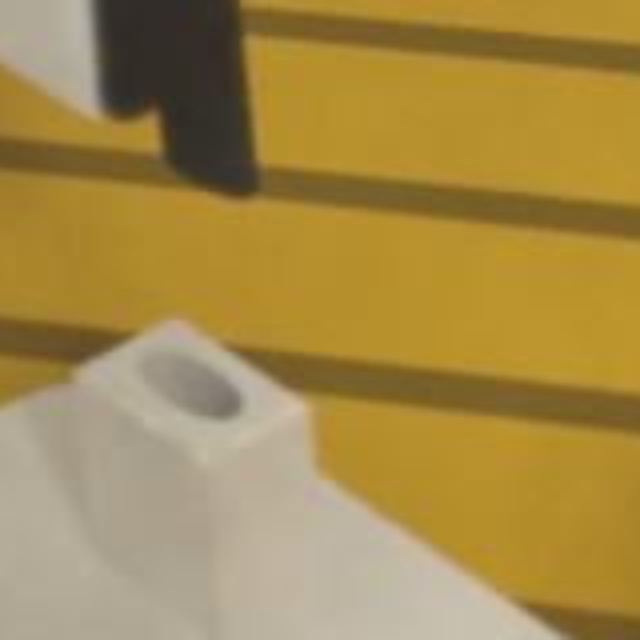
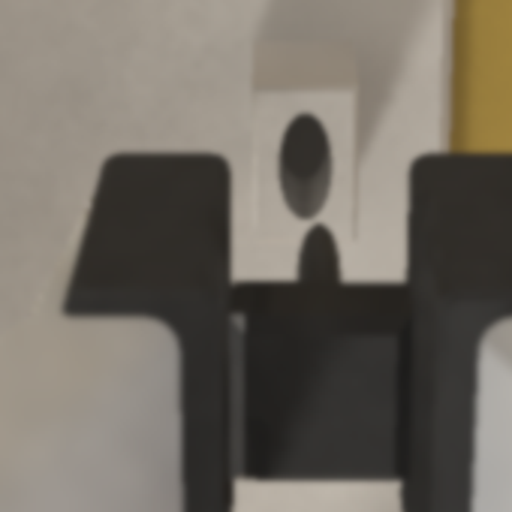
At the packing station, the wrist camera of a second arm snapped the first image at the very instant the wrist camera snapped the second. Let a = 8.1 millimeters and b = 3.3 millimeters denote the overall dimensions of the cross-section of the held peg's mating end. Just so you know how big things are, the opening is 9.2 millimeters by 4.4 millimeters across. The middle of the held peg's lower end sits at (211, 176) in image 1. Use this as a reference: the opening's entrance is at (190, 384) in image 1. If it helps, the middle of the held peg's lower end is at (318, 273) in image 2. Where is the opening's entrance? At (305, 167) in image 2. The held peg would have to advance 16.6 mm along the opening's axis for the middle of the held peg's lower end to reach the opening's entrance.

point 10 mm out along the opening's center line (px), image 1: (177, 253)
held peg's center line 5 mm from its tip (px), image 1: (202, 102)
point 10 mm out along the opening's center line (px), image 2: (307, 206)
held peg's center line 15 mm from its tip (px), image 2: (319, 346)
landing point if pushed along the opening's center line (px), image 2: (314, 202)
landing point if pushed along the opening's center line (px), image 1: (229, 399)

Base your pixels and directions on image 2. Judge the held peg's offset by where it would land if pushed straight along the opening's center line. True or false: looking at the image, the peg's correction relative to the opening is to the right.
False

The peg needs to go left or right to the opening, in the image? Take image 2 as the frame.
Left

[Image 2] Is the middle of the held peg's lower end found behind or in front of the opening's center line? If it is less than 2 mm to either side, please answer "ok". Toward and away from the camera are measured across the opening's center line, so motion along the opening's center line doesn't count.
behind

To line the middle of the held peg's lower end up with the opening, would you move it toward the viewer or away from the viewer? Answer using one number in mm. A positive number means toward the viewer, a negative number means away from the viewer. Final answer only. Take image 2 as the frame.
3.1

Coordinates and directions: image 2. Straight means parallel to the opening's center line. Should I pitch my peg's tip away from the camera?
No.

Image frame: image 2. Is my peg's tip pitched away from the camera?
Yes.

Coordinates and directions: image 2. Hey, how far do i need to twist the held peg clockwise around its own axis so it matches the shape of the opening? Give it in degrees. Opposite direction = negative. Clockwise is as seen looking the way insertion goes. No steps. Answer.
0

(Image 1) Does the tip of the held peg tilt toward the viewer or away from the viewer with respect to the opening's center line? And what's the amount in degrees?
toward, 1°

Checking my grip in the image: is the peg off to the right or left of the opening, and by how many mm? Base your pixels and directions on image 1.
Right, 2.4 mm
